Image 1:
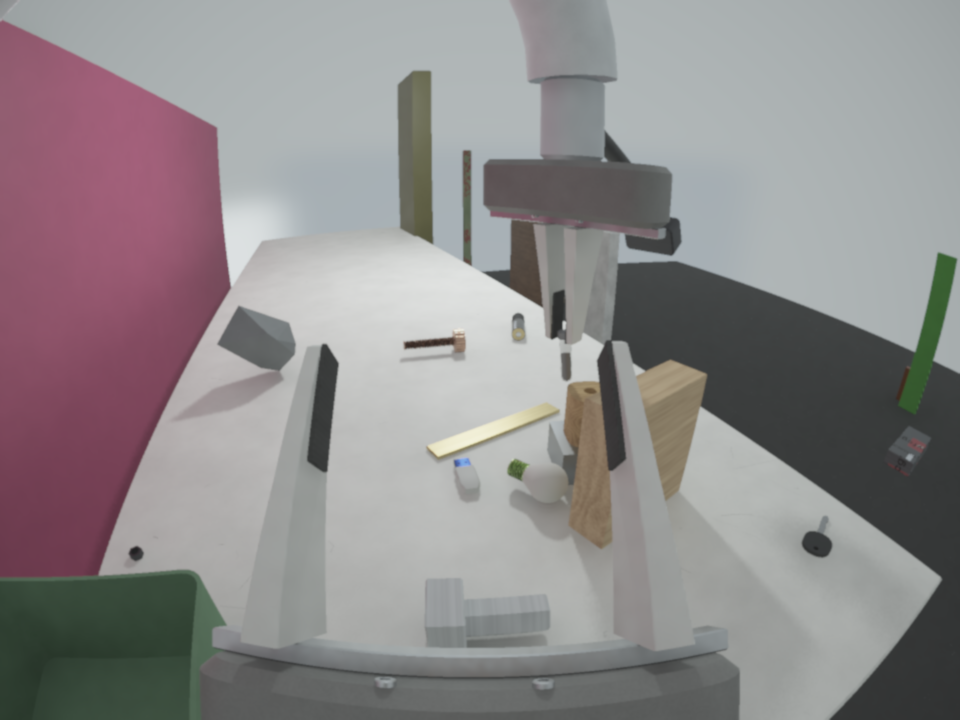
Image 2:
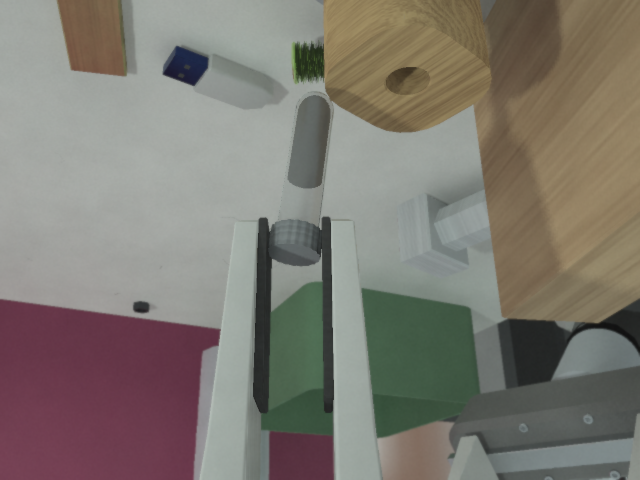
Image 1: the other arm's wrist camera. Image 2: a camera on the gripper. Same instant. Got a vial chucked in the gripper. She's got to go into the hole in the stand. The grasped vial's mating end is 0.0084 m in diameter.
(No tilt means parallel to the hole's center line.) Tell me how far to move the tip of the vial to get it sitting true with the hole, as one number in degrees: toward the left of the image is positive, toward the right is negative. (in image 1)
6°
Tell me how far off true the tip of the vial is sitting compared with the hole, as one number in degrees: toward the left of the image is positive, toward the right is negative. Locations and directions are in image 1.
-6°
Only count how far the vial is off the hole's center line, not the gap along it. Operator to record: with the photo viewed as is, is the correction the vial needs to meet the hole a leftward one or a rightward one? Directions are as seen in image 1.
Rightward
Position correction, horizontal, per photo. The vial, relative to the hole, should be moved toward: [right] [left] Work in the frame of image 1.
Right
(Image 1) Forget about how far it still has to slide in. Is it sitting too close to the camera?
No
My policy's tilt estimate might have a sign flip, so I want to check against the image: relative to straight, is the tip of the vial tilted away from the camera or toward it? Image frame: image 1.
The tip is tilted toward the camera.
